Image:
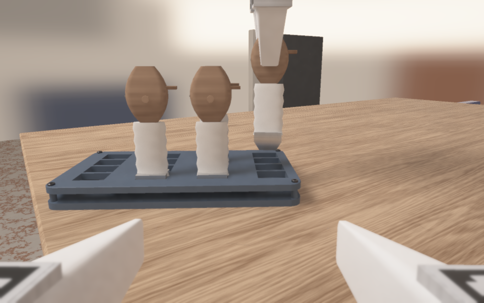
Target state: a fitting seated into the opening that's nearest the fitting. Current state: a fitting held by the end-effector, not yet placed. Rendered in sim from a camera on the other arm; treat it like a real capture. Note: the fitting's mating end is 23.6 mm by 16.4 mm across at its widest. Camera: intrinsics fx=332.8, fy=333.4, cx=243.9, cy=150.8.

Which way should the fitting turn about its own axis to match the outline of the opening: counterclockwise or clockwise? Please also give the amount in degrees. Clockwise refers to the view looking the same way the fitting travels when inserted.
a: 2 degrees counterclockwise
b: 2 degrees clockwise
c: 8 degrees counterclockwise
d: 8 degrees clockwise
c
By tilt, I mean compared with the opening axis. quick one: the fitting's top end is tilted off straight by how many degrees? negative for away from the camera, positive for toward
-5°
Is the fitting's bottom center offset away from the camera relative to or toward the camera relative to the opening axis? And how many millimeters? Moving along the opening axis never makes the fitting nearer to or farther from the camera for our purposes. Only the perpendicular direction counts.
Can't tell exactly from this view: somewhere between 1 mm toward and 12 mm away. A closer look or another angle would help.
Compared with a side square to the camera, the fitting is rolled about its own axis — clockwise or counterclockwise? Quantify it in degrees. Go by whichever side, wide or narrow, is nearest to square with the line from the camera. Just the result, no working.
clockwise, 1 degree
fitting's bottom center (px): (267, 149)
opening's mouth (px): (269, 167)
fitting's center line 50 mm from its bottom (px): (268, 91)
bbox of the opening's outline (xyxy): [254, 164, 284, 170]
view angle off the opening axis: 73 degrees
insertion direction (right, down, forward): [0.00, 0.97, 0.25]
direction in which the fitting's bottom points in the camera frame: [-0.01, 0.99, 0.16]
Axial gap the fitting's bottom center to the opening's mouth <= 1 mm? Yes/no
no
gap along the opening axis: 15 mm
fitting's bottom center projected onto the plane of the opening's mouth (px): (267, 165)
